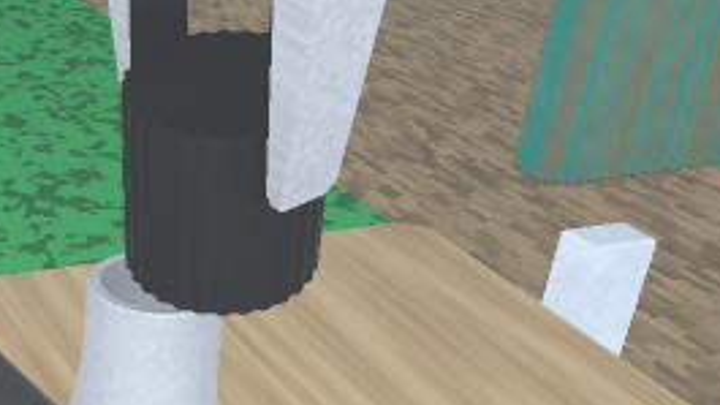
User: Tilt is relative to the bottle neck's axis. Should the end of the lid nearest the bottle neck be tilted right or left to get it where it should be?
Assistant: left
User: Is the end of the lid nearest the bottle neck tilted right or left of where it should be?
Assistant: right
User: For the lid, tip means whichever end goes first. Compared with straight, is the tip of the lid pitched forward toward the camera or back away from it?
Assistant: The tip is pitched back away from the camera.
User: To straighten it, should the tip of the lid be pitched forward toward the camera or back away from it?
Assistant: The tip should be pitched forward toward the camera.
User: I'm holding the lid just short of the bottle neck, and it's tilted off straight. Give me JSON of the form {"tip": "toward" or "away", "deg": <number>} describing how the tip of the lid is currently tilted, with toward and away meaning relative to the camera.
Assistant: {"tip": "away", "deg": 12}
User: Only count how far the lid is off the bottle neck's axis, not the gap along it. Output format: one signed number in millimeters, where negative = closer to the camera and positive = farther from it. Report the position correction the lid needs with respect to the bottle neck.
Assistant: 3.3
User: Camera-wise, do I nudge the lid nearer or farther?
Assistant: farther
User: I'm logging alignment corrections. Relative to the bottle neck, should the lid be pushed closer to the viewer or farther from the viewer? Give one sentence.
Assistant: It should be pushed farther from the viewer.
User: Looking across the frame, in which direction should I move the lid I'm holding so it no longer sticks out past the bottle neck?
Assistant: To the left.
